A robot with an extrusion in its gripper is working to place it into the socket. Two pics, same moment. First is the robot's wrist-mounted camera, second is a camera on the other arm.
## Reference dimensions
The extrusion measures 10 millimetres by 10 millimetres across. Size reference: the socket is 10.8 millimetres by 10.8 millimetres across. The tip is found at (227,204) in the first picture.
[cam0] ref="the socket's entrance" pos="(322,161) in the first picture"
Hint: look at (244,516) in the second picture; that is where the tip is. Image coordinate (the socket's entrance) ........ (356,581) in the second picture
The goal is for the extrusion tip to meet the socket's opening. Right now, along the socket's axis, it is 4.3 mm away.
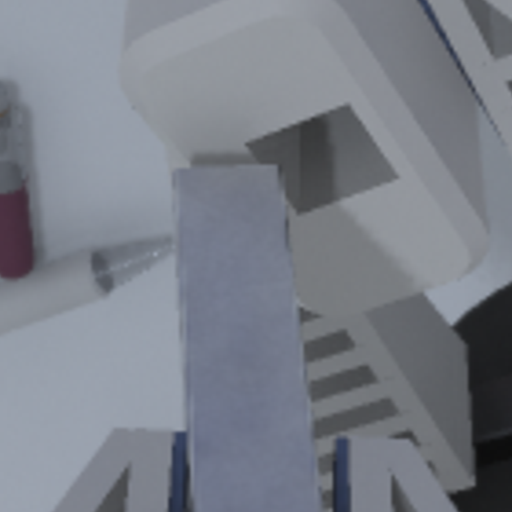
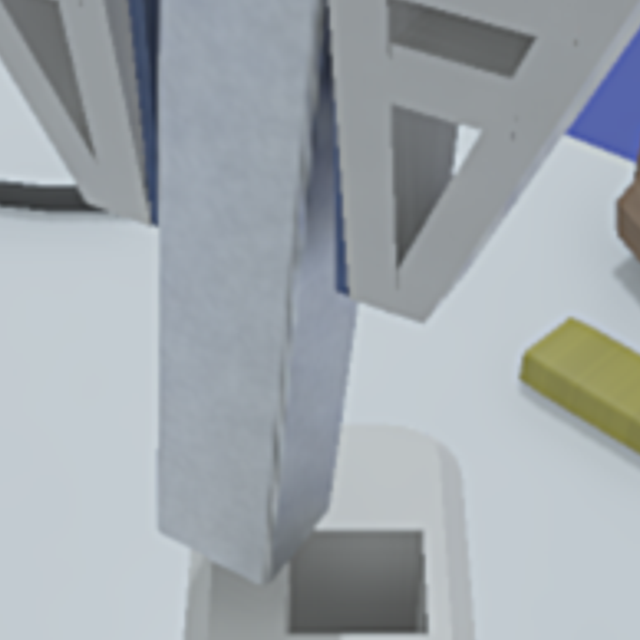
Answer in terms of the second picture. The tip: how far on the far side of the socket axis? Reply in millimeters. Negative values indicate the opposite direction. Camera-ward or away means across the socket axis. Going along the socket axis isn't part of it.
3.0
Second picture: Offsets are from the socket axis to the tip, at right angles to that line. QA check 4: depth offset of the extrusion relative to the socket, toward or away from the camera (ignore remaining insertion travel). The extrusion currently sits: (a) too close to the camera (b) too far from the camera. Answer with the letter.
b
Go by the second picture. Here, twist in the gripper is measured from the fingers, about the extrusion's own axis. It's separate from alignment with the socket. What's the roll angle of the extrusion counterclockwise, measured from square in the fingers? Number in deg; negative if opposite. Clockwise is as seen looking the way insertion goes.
0
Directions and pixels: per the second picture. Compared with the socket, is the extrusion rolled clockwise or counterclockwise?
clockwise
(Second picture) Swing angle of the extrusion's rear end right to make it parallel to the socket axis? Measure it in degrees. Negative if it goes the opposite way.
-5
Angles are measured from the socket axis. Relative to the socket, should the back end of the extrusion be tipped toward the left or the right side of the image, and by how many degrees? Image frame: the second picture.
Toward the left side, 5 degrees
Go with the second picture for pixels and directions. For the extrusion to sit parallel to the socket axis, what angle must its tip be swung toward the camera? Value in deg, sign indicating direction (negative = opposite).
3
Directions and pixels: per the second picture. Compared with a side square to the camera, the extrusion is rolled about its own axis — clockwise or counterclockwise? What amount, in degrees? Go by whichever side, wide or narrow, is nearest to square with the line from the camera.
clockwise, 29°
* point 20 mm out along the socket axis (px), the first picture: (322,323)
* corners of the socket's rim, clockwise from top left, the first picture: (244,143), (348,103), (400,178), (298,215)
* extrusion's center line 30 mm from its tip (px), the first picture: (250,467)
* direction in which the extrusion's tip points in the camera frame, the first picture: [-0.05, -0.72, 0.69]
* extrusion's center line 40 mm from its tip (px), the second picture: (279,47)
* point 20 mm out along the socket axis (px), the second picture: (360,386)
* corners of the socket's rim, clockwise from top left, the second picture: (287,529), (423,529), (429,635), (285,635)
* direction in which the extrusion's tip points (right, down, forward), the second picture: [-0.09, 0.62, 0.78]
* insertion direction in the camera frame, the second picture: [0.00, 0.66, 0.75]
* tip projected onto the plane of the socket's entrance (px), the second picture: (247,554)
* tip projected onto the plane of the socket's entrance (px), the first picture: (228,172)
